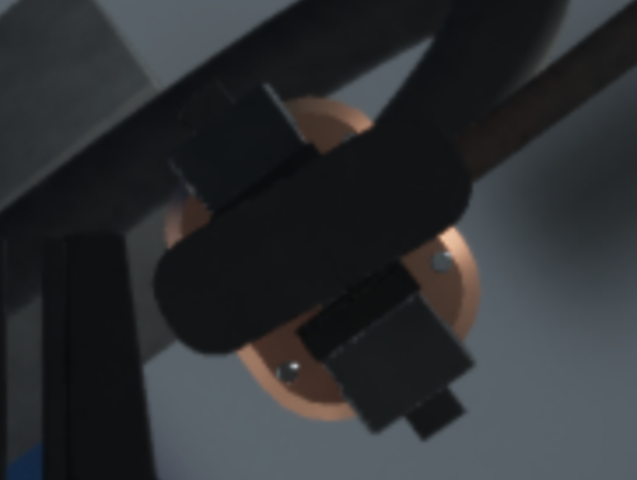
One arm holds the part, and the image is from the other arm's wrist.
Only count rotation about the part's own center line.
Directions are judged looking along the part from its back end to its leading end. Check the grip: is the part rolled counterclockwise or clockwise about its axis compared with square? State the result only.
Counterclockwise

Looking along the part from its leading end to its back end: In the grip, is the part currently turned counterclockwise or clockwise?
Clockwise
